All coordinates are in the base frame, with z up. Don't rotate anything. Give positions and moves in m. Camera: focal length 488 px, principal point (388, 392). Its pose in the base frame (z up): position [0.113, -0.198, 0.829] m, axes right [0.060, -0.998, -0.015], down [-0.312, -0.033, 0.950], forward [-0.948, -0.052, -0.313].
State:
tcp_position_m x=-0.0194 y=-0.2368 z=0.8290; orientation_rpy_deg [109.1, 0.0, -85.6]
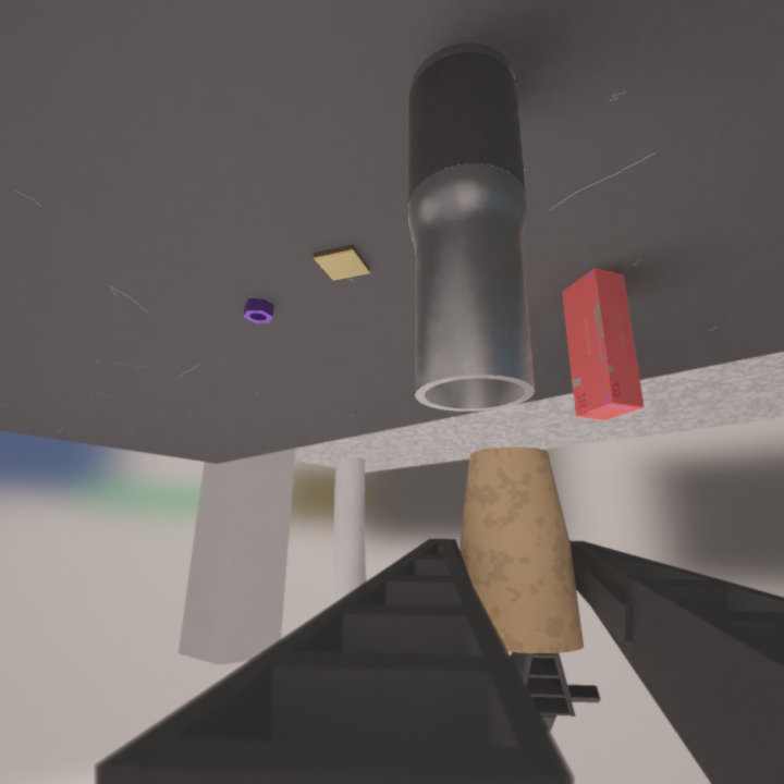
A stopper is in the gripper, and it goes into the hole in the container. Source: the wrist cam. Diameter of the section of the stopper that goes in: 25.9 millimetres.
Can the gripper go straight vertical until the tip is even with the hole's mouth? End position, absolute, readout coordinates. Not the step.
x=-0.0194 y=-0.2368 z=0.8131

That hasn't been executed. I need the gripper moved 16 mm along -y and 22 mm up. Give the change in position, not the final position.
x=0.0000 y=-0.0160 z=0.0220
